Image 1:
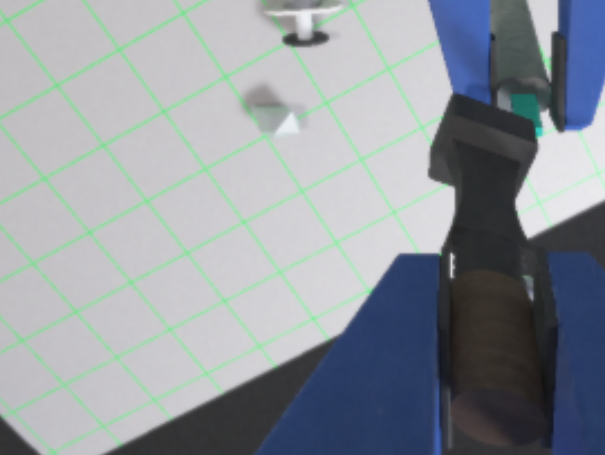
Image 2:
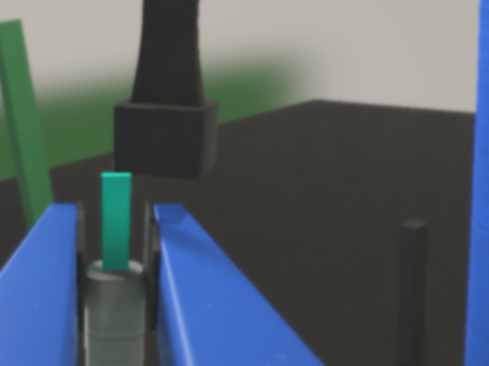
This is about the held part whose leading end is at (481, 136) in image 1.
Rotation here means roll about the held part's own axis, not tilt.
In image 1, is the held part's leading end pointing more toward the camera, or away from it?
Away
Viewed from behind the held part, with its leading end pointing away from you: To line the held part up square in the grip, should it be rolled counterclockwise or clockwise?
Counterclockwise
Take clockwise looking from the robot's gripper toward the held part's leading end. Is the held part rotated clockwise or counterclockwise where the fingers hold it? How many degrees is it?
21.4 degrees clockwise
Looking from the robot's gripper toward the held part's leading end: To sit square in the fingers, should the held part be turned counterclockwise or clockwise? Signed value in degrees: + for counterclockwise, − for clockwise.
21.4
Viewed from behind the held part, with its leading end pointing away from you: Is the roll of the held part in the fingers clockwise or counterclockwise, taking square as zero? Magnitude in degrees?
21.4 degrees clockwise
